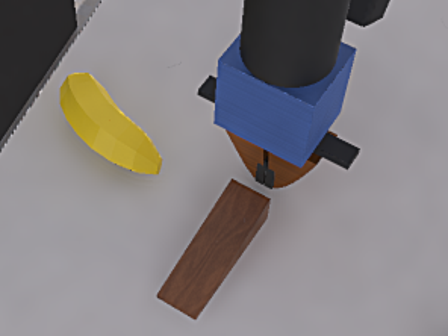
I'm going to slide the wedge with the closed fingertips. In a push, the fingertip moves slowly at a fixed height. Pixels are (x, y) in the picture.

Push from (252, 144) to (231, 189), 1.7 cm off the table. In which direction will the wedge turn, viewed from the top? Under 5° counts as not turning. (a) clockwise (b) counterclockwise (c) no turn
c
